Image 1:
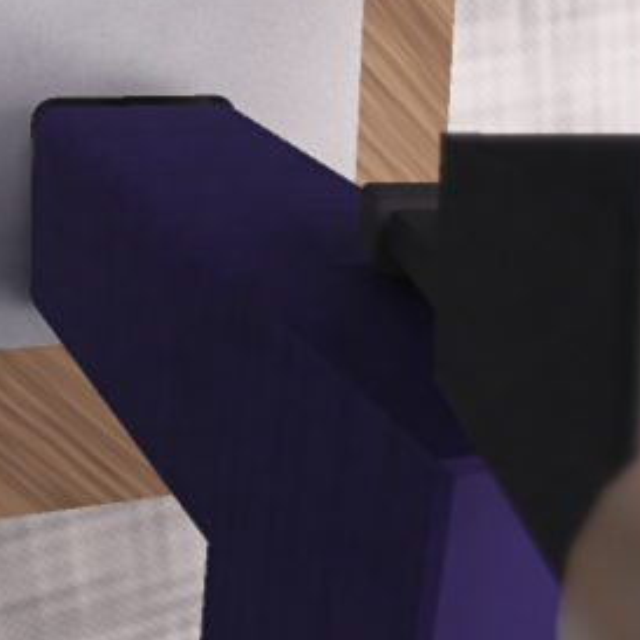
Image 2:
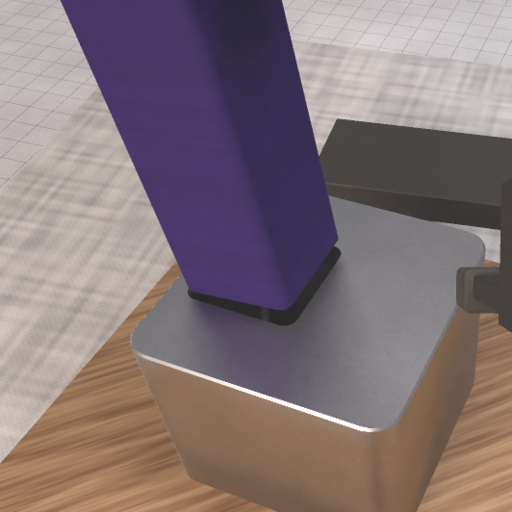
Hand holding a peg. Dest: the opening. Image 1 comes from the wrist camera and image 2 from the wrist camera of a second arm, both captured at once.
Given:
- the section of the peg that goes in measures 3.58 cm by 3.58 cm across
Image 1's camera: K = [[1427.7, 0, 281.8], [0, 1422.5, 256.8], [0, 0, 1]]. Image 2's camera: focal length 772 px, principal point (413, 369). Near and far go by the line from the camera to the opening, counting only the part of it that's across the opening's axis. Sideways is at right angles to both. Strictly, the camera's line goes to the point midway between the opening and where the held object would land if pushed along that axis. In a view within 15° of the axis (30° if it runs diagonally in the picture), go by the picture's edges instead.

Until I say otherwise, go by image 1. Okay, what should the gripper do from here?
Tilt the peg's rear end 6° up in the image and 3° closer to the camera, pivoting on its tip. Move the peg 1 mm up in the image and 1 mm farther from the camera. Then guide it straight in.
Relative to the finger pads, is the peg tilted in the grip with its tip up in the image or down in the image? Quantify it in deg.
11° up
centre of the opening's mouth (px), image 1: (136, 202)
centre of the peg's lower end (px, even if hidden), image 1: (134, 206)
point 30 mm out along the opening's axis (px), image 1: (200, 237)
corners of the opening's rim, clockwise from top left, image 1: (30, 97), (236, 94), (231, 297), (32, 313)
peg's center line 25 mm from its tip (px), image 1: (186, 254)
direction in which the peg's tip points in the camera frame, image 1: [-0.41, -0.33, 0.85]
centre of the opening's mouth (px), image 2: (266, 271)
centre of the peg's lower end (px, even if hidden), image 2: (265, 264)
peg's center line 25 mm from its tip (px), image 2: (242, 196)
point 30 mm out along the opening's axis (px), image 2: (249, 192)
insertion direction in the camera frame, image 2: [0.01, 0.63, 0.77]
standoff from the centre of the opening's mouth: 2 mm
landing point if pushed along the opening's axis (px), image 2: (266, 269)
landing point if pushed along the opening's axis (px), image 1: (130, 204)
